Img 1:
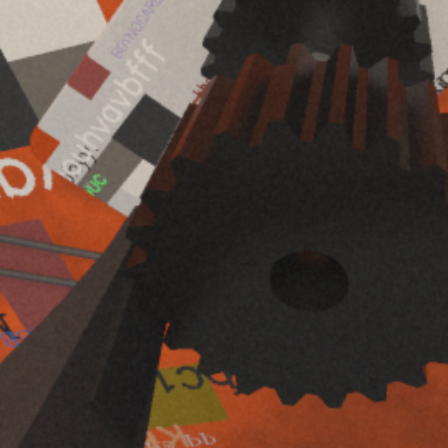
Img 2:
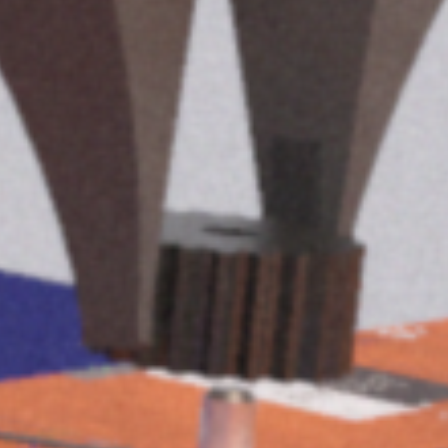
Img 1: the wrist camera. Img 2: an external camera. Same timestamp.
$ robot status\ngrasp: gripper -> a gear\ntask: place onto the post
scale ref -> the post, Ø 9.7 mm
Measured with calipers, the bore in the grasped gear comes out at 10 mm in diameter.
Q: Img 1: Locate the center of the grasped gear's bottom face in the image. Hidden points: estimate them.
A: (322, 184)
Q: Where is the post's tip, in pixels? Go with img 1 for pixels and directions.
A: (299, 164)
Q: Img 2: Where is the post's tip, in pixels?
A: (231, 387)
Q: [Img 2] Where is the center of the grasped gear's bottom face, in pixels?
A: (216, 356)
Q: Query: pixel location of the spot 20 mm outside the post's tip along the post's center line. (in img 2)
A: (243, 271)
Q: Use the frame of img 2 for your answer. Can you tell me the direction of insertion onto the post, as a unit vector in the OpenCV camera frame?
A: [-0.09, 0.97, 0.23]
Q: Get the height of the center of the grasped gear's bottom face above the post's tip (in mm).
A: 5.6 mm
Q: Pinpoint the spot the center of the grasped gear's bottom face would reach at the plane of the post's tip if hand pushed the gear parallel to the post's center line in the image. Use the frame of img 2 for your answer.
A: (213, 388)
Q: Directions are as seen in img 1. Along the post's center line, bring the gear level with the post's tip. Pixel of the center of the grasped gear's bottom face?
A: (325, 164)
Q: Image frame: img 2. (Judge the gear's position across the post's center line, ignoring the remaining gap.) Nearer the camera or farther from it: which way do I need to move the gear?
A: Farther from it.
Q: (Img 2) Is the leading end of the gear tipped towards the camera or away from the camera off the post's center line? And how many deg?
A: Away, 0.2°
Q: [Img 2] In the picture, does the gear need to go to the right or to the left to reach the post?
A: It needs to go to the right.
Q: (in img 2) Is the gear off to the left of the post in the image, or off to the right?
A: It's off to the left.
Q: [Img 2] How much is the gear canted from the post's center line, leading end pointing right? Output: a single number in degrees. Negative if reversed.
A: -0.3
